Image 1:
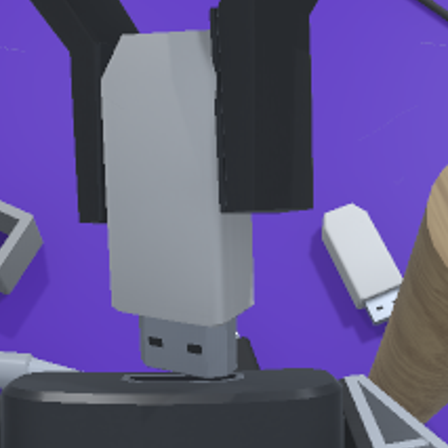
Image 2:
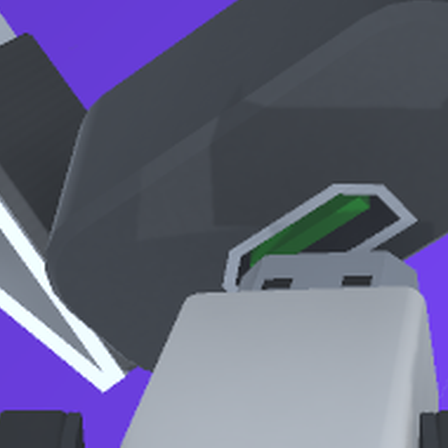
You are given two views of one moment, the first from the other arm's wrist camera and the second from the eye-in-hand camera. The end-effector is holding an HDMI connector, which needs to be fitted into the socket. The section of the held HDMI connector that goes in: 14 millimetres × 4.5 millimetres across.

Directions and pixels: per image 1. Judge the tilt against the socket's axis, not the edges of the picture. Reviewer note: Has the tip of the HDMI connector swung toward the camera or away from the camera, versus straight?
The tip has swung 15° away from the camera.
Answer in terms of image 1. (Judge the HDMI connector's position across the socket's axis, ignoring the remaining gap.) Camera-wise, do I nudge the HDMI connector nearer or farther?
nearer
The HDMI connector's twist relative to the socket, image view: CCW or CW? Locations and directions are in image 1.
CW
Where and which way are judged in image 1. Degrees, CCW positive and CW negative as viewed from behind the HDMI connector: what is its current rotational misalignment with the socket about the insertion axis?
-30°
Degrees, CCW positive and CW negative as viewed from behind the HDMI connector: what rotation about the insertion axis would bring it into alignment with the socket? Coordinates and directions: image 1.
30°
